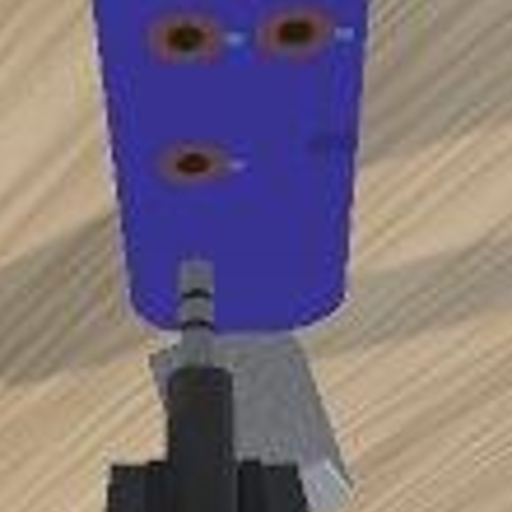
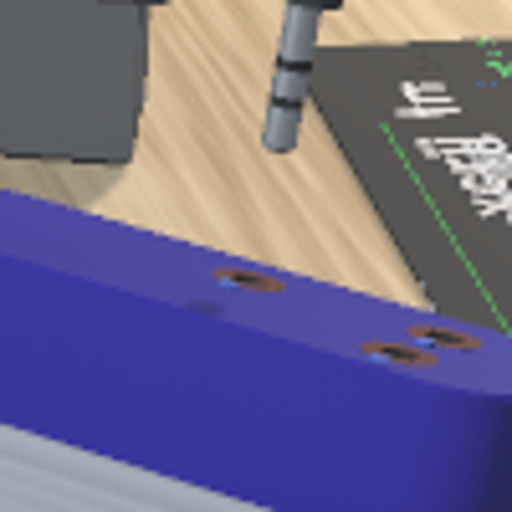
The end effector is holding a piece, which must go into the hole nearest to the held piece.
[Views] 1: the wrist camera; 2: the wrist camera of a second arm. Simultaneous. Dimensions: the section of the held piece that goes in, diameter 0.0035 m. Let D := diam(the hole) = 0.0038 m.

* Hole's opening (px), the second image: [249, 280]
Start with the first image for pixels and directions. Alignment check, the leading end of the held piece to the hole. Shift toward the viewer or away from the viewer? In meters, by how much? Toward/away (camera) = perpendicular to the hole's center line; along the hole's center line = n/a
Away, 0.0004 m
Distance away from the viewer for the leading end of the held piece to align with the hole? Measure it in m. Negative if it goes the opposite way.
0.0004
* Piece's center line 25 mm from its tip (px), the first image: [201, 478]
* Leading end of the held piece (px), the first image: [195, 263]
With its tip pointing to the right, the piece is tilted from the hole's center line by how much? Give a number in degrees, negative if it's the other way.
0
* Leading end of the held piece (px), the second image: [277, 150]
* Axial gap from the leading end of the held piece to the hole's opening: 0.0128 m
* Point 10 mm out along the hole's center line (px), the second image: [268, 178]
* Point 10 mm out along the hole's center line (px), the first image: [194, 242]
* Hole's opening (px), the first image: [193, 163]
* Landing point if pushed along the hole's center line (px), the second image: [253, 281]
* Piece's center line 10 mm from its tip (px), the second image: [297, 44]
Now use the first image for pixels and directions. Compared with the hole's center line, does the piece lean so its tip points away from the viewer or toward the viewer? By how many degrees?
0°
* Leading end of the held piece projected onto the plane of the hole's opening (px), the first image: [193, 161]
